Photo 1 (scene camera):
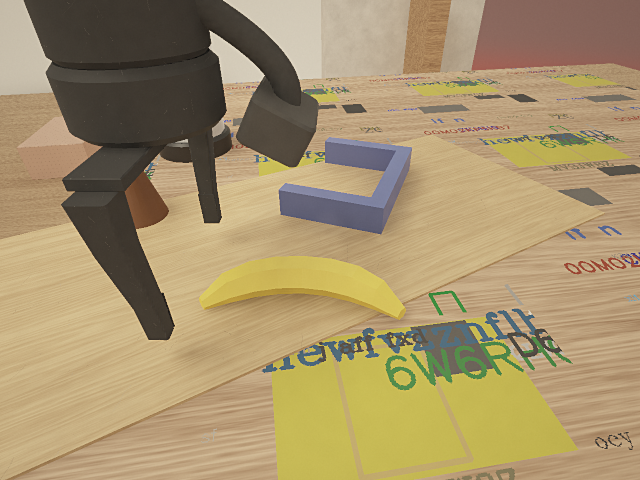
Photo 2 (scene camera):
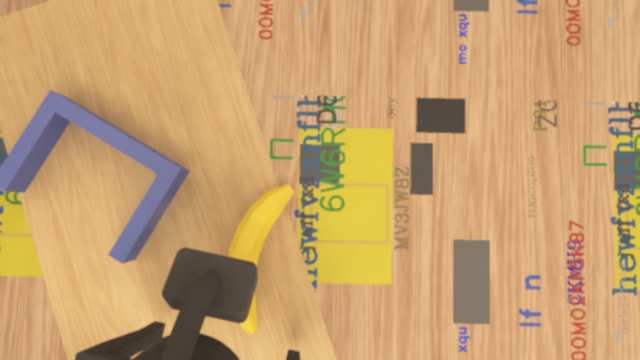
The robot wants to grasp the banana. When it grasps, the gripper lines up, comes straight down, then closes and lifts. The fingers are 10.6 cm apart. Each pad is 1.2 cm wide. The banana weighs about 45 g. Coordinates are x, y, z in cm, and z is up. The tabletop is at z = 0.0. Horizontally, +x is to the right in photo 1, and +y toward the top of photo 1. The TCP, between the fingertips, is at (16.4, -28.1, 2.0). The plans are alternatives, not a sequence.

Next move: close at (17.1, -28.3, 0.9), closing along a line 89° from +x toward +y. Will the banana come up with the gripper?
No

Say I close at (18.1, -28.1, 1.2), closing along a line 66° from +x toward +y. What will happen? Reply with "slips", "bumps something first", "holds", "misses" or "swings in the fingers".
slips

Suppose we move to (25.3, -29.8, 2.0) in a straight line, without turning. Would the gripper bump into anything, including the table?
No

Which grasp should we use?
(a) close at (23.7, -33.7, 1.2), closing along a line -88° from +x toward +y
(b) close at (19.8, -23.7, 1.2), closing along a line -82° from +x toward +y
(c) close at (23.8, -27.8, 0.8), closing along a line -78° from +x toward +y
(c)

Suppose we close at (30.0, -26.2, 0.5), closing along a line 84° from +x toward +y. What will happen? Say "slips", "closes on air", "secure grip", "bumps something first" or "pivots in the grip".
bumps something first

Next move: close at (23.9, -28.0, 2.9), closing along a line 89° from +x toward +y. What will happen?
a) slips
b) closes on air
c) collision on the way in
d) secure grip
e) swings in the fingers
b

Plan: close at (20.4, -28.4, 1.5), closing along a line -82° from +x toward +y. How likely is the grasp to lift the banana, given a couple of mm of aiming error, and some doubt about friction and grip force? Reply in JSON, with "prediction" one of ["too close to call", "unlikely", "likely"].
{"prediction": "too close to call"}

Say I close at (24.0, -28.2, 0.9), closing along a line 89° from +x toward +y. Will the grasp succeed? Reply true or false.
true

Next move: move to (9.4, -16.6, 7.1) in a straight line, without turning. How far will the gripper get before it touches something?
All the way

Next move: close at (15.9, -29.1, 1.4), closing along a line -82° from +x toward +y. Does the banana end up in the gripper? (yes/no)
no
